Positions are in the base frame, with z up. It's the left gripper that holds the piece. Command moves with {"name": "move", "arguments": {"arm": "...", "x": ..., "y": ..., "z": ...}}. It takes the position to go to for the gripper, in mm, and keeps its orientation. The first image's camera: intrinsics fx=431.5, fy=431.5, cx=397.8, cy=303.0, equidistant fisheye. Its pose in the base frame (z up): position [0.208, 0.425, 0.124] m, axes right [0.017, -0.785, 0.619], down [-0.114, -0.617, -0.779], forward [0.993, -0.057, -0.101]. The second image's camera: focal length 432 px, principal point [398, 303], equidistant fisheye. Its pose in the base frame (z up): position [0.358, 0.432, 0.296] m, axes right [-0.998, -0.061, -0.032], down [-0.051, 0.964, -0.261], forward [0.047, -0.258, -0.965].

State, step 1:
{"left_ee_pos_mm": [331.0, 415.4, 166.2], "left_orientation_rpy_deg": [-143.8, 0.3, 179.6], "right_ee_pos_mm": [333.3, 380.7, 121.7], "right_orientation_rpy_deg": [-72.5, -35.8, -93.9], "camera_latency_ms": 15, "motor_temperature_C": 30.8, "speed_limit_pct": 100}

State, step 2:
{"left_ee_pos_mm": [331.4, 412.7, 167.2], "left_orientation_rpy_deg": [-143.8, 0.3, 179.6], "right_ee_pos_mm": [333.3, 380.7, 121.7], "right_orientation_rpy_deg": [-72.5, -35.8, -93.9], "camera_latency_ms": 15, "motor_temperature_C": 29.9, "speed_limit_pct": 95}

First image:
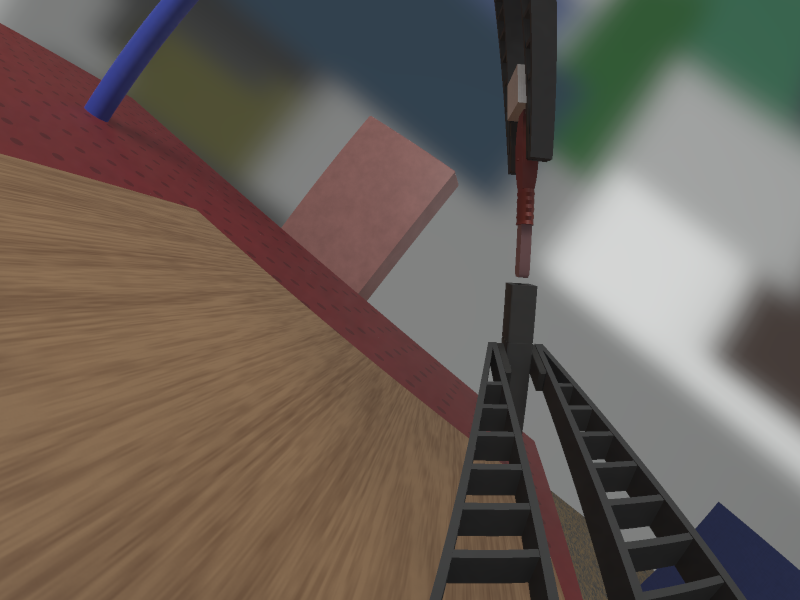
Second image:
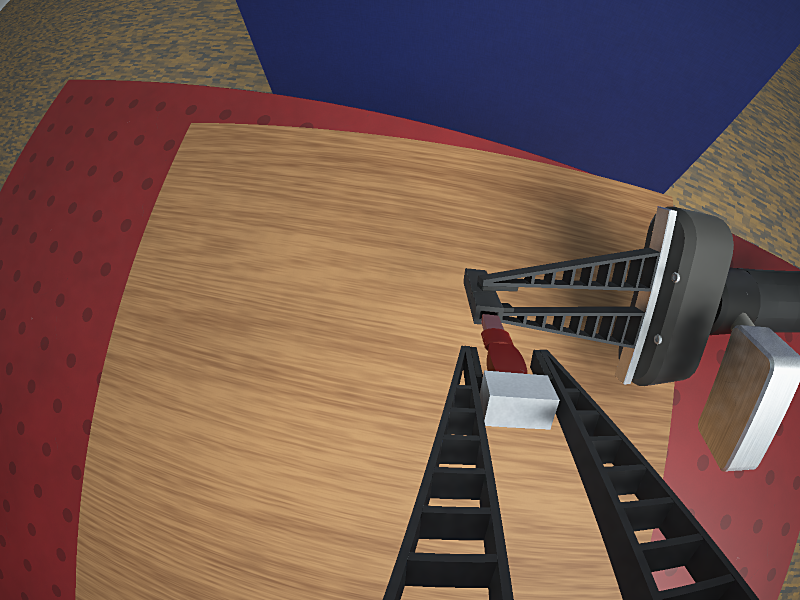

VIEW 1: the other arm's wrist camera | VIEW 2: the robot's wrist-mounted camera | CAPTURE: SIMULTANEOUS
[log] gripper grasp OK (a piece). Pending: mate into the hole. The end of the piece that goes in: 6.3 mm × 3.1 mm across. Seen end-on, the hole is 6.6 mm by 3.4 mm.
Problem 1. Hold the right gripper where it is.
{"name": "move", "arguments": {"arm": "right", "x": 333.3, "y": 380.7, "z": 121.7}}

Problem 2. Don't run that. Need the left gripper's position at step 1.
[331.0, 415.4, 166.2]

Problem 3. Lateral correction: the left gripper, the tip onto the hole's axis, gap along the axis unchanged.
{"name": "move", "arguments": {"arm": "left", "x": 331.4, "y": 412.8, "z": 167.2}}

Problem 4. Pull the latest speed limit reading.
95%
